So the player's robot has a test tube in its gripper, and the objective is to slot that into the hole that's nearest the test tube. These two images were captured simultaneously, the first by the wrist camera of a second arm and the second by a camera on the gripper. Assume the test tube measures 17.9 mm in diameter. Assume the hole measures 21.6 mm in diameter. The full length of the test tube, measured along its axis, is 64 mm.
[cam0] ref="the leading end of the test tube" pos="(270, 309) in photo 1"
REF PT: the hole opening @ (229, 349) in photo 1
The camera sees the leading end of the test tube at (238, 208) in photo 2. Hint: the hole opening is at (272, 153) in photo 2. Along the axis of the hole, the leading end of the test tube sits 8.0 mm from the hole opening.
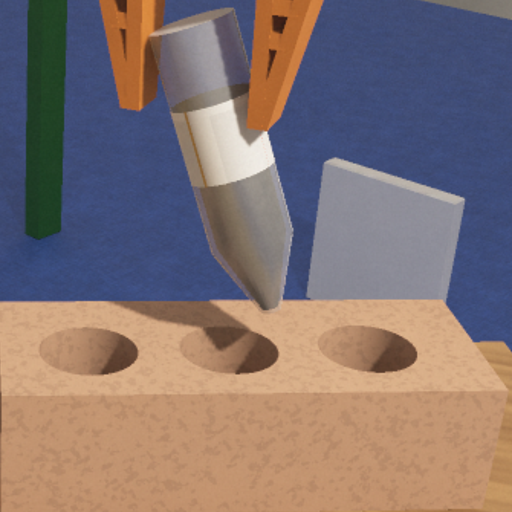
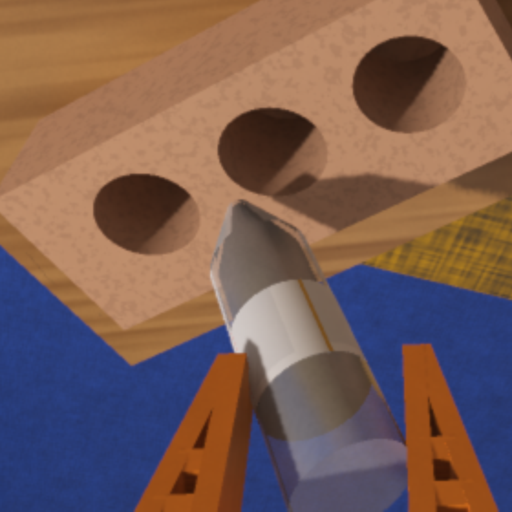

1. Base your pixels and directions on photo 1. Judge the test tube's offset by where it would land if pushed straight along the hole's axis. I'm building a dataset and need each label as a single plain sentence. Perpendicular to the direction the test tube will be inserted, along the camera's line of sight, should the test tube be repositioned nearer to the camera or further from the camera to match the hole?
It should be repositioned nearer to the camera.
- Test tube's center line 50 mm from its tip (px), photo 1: (209, 89)
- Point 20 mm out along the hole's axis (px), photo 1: (237, 266)

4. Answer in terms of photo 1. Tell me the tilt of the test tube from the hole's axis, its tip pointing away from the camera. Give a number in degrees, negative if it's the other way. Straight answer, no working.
-5

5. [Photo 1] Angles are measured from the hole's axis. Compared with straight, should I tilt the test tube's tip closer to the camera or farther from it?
Farther from the camera.

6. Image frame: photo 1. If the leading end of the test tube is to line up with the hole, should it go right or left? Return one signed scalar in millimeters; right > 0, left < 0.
-8.1

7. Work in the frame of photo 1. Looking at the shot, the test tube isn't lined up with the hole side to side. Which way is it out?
Right
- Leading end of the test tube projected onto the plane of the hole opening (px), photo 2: (243, 183)
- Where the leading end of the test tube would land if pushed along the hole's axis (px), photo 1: (267, 342)
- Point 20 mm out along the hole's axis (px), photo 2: (261, 219)

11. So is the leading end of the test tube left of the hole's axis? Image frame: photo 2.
Yes

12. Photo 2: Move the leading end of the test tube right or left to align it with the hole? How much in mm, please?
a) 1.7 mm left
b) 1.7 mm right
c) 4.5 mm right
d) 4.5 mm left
c
